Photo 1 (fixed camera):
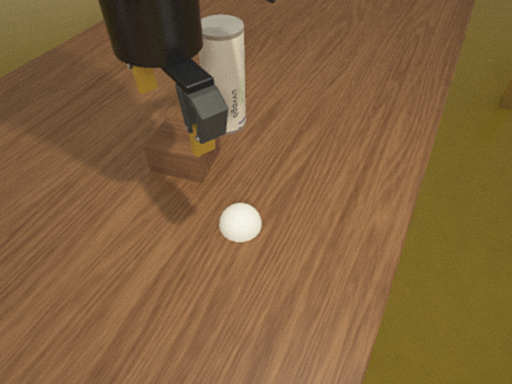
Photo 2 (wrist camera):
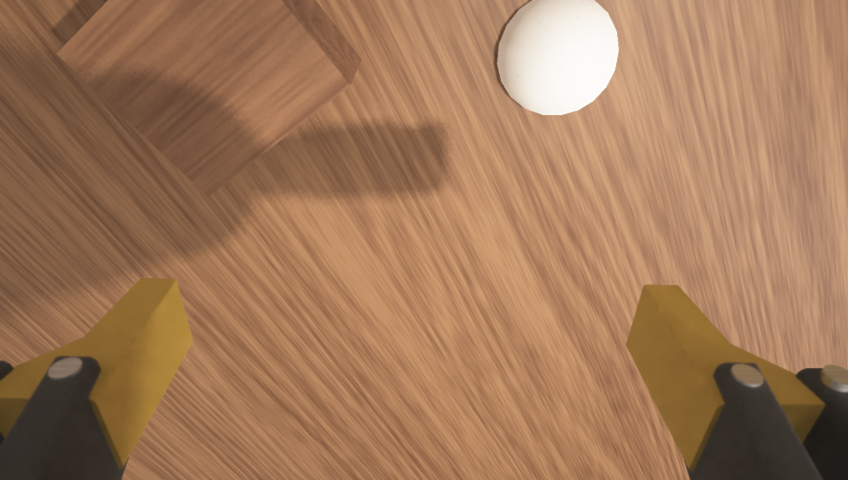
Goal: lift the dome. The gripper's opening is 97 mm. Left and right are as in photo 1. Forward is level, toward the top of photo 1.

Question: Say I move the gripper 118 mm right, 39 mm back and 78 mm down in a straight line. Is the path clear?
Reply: Yes
